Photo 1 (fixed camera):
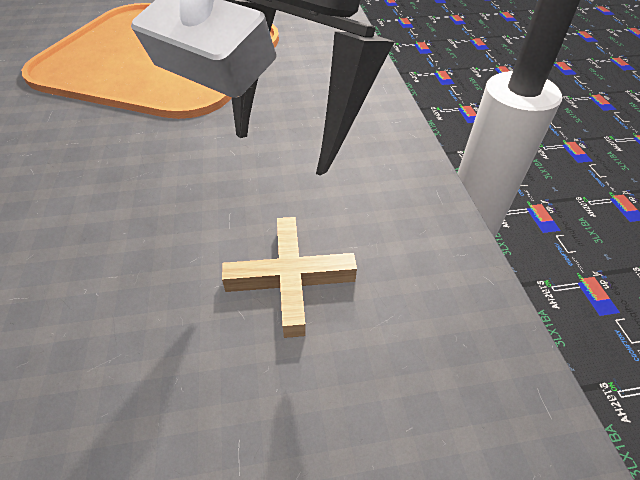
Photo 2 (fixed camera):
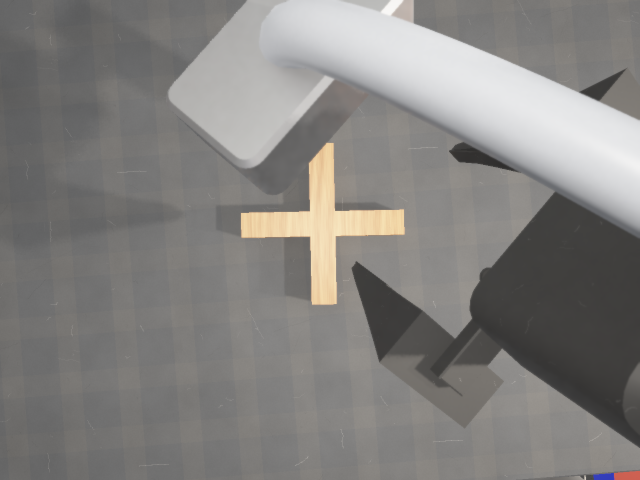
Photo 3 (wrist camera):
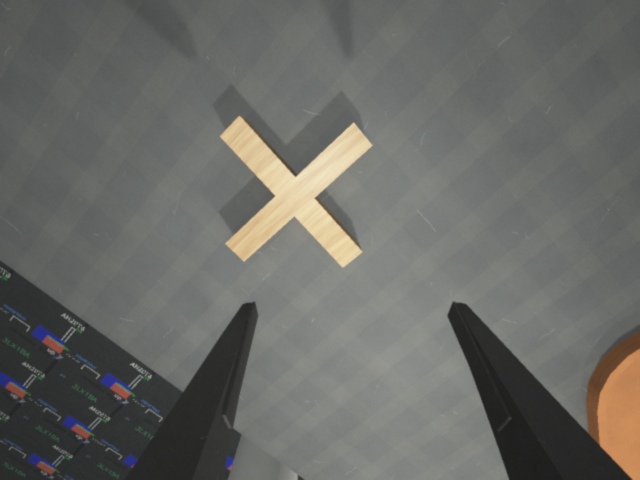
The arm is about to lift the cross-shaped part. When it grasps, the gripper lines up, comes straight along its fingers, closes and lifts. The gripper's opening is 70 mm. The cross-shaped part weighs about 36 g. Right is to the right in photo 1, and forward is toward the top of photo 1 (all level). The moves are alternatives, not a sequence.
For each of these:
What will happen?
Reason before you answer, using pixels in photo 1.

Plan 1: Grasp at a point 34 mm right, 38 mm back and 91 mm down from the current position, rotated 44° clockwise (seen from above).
Open fingertips: (316, 239) and (332, 306)
Their height above the table: 7 mm
Way in: clear.
The fingers overlap it by 13 mm from their tips.
Width at the pads: 16 mm
Once gripped, the pads press on it head-on.
Weight: about 36 g
Center of mass: (290, 272)
The pads can hold that.
Answer: It's held firmly, and lifts cleanly.

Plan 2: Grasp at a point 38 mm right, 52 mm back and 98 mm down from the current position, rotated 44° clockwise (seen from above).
Open fingertips: (321, 256) and (338, 326)
Their height above the table: 0 mm
Way in: a finger hits the table at (342, 326).
Answer: A finger hits the table on the way in.

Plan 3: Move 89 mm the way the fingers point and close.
Open fingertips: (232, 234) and (296, 272)
Their height above the table: 14 mm
Way in: a finger hits the cross-shaped part at (299, 266).
Answer: A finger hits the cross-shaped part on the way in.
